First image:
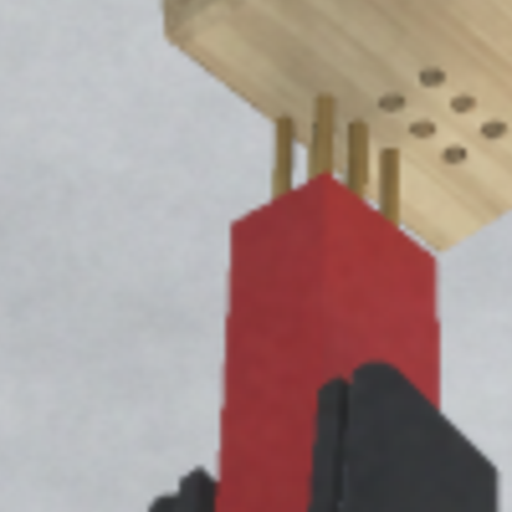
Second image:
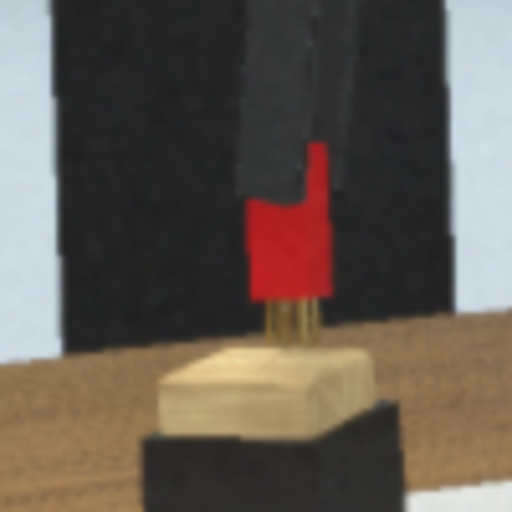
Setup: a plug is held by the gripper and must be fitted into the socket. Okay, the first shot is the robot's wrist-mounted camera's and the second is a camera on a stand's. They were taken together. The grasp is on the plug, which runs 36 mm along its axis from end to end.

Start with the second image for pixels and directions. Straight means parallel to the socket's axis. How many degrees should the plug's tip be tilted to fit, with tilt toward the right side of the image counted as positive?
3°

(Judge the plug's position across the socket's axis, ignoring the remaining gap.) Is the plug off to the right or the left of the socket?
It's off to the right.

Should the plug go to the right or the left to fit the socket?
It should go to the left.

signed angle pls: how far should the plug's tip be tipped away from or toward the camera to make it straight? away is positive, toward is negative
+5°

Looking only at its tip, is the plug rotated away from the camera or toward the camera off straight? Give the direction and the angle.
Toward the camera, 5°

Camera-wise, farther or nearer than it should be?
Farther

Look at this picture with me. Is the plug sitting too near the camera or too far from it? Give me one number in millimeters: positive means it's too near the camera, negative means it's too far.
-2.0 mm

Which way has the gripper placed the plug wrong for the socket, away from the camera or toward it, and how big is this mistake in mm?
Away from the camera, 2.0 mm.
